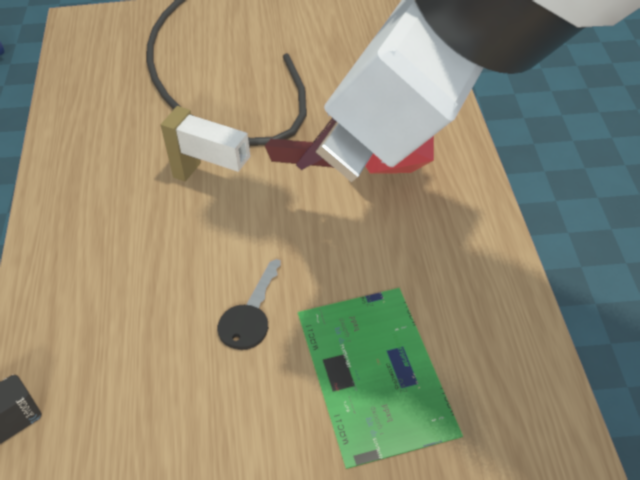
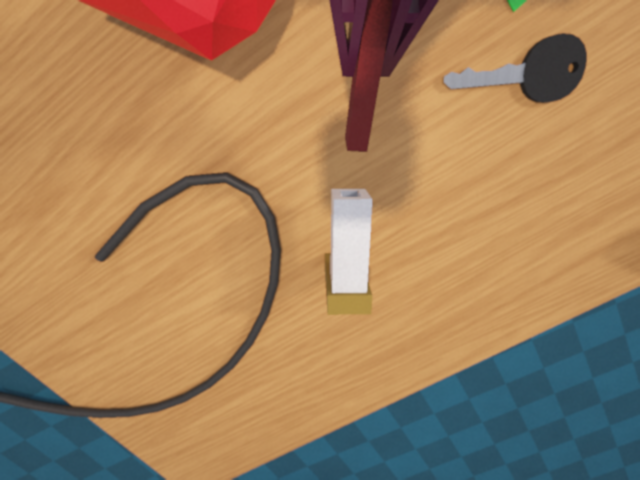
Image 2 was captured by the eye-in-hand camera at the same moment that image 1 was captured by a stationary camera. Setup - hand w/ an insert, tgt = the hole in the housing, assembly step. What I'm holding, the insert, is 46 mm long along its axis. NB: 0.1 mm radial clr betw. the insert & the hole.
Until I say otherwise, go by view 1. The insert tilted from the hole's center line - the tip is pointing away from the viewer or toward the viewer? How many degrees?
Away, 17 degrees
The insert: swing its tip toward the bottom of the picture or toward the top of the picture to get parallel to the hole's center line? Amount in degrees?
Up, 10 degrees
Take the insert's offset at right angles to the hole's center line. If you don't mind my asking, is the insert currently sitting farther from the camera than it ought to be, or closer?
closer
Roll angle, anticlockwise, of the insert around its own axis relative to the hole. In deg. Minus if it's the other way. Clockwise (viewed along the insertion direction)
0
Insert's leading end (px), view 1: (270, 150)
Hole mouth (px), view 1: (242, 152)
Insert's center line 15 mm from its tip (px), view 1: (292, 152)
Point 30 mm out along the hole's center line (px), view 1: (291, 168)
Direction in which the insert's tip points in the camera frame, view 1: [-0.81, -0.13, 0.57]
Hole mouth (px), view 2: (350, 193)
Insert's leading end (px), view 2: (355, 145)
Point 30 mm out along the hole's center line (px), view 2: (353, 106)
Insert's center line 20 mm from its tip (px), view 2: (365, 78)
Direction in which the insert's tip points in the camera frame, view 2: [-0.07, 0.76, 0.64]
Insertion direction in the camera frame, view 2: [0.00, 0.93, 0.36]
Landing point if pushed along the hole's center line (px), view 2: (353, 199)
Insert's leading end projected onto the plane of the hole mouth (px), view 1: (241, 140)
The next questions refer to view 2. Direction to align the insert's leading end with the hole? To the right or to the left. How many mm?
Left, 1.1 mm
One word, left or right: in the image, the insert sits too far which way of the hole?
right
